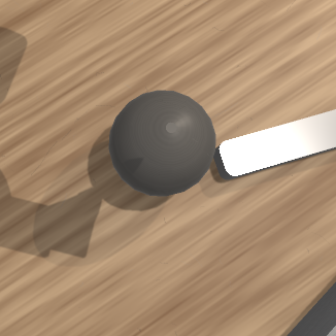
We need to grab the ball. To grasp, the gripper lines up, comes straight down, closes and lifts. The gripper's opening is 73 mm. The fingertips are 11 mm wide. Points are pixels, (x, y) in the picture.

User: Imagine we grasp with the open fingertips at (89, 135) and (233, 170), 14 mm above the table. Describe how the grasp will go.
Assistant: It's held firmly, and lifts cleanly.
